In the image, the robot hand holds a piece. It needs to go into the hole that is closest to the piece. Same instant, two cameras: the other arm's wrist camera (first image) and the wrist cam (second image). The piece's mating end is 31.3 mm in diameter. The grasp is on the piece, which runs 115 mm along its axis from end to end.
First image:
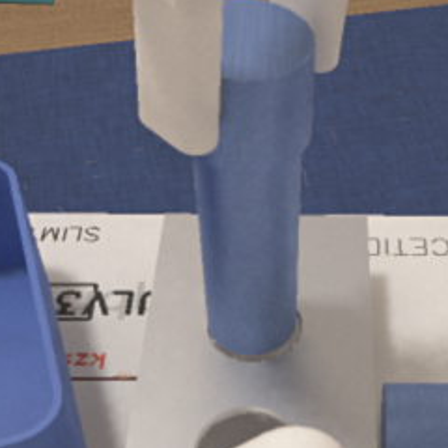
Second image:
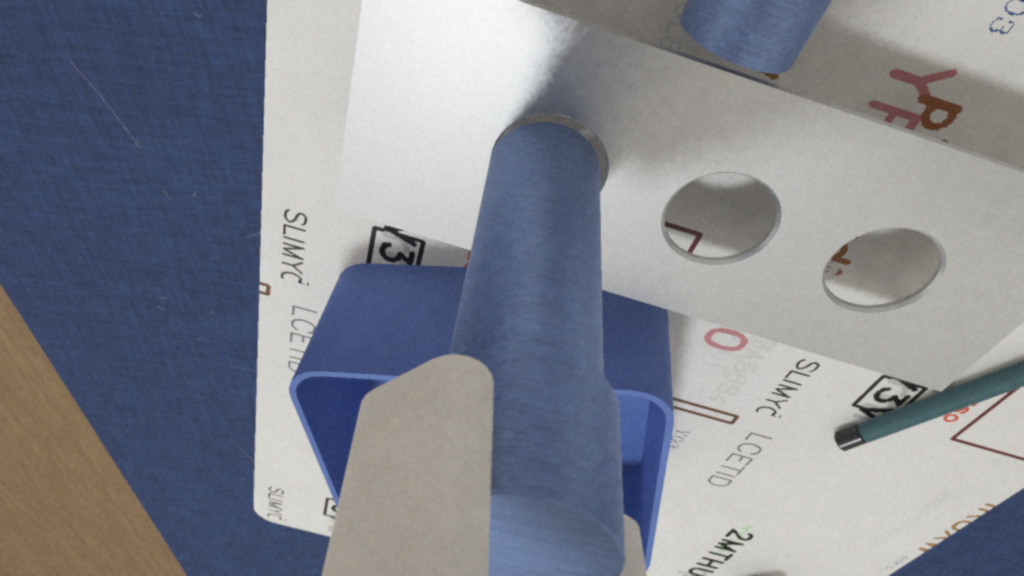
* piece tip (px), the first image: [252, 320]
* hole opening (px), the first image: [255, 325]
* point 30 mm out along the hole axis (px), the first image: [250, 266]
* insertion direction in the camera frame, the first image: [-0.05, 0.64, 0.76]
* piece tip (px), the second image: [544, 172]
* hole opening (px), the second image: [549, 166]
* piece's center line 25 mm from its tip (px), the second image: [538, 224]
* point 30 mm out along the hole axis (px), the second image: [538, 232]
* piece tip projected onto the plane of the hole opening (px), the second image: [544, 168]
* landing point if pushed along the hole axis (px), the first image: [252, 323]
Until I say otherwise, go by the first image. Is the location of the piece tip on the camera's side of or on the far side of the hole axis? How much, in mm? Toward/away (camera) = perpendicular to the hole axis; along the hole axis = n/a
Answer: 1.1 mm to the far side
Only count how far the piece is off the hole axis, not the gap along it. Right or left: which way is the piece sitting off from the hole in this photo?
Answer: left
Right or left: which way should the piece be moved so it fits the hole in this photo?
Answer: right
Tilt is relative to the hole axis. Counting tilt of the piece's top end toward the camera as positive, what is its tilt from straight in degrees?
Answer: 2°
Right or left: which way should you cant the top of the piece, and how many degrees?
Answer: Left, 2 degrees
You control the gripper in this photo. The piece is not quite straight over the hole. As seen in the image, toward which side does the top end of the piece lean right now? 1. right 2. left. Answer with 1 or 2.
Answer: 1
